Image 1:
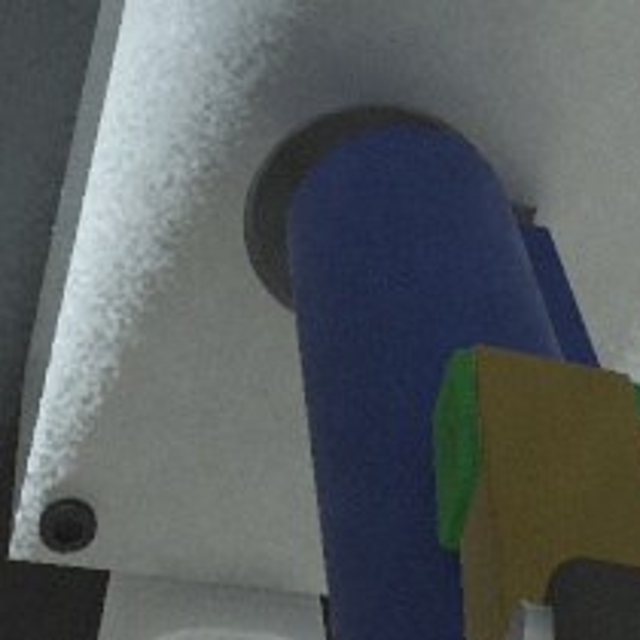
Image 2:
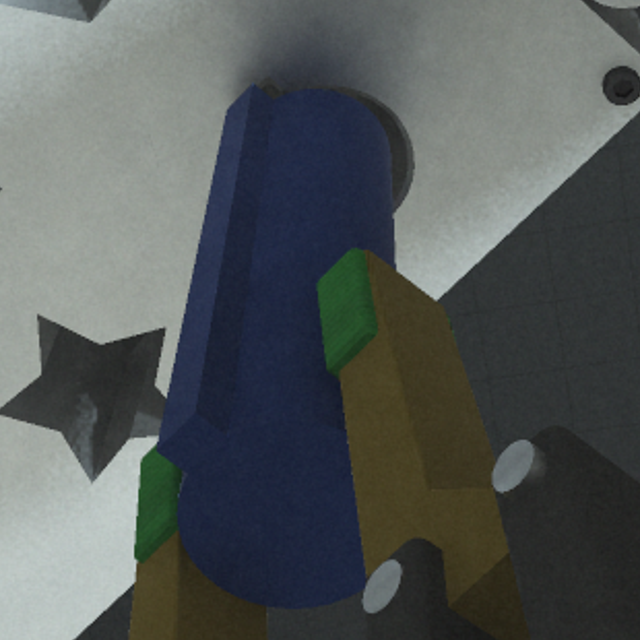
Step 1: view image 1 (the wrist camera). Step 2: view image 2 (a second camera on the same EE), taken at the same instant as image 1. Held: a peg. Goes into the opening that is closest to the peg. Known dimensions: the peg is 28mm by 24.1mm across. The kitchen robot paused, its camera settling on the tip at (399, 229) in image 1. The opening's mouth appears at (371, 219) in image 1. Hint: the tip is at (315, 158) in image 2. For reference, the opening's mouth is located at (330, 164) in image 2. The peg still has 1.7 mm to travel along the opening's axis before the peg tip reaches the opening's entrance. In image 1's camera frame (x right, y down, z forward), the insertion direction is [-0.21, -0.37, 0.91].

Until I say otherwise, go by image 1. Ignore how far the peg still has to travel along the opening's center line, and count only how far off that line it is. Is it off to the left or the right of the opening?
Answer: right

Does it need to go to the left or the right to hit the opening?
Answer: left

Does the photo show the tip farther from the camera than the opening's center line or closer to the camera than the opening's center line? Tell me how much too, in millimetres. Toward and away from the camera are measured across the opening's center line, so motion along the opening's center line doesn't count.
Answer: Farther, 1.1 mm

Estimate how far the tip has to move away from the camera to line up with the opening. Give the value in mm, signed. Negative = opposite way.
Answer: -1.1

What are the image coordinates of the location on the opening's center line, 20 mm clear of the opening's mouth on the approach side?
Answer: (391, 305)

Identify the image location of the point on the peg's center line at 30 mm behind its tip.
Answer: (430, 363)

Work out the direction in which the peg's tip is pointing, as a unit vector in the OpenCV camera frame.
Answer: [-0.20, -0.36, 0.91]

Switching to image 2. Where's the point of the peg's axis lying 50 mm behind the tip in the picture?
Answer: (304, 325)

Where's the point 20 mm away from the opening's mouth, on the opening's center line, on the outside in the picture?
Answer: (326, 221)

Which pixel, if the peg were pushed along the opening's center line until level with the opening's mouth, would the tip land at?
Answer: (315, 153)

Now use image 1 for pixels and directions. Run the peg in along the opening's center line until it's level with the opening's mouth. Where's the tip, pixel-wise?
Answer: (397, 222)

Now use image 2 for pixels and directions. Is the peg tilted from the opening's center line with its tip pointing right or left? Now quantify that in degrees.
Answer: Left, 1°

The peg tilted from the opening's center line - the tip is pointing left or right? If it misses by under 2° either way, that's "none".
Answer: none
